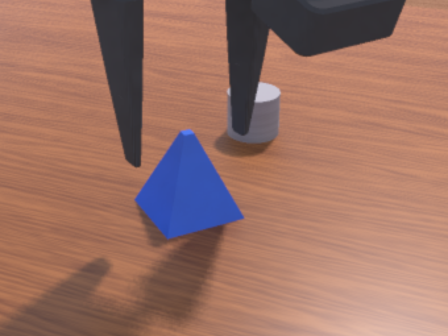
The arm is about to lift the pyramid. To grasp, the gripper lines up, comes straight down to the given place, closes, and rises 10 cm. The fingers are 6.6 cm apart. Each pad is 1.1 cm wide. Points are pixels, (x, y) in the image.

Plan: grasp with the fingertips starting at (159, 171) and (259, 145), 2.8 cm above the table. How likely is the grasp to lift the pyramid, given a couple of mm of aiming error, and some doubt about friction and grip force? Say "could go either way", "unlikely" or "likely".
likely
